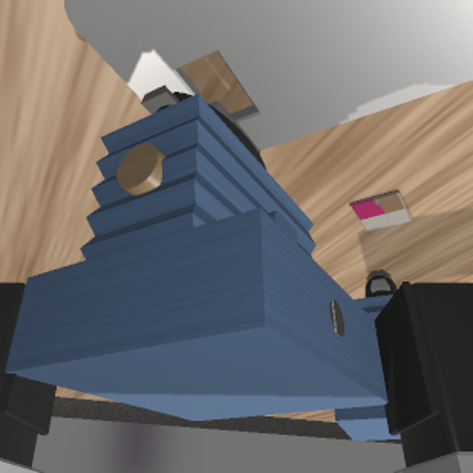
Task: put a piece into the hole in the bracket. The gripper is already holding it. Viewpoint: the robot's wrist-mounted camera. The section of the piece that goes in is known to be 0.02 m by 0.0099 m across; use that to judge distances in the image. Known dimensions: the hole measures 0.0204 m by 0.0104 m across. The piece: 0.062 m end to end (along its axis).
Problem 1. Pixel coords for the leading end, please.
(221, 117)
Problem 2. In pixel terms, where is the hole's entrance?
(218, 93)
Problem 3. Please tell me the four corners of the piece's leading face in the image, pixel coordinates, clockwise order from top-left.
(203, 109), (219, 102), (238, 124), (223, 130)
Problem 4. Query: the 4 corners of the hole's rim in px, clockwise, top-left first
(175, 71), (216, 52), (258, 113), (220, 127)
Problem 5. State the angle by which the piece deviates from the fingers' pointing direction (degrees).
1
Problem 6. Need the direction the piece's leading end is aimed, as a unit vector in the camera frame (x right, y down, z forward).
[0.01, -0.85, 0.53]
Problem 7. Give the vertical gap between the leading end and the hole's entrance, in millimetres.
1.0
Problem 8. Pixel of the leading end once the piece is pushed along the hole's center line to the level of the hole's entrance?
(221, 114)
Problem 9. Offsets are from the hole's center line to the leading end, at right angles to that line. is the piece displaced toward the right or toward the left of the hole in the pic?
toward the right
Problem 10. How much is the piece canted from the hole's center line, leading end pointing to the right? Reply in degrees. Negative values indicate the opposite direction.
0
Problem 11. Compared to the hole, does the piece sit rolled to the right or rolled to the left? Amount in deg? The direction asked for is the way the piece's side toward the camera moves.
3° left
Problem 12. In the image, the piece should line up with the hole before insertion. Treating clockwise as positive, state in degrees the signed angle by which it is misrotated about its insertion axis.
-3°
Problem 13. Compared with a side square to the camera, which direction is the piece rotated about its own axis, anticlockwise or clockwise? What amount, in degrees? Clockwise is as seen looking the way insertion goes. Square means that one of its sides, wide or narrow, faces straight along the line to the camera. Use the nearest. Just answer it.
32° anticlockwise
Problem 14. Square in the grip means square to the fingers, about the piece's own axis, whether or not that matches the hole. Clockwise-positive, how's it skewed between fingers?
-32°
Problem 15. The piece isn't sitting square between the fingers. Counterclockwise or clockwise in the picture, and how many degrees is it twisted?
Counterclockwise, 32°
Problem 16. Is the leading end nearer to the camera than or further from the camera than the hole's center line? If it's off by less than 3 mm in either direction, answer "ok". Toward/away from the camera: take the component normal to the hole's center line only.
further
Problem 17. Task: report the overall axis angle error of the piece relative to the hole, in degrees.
1
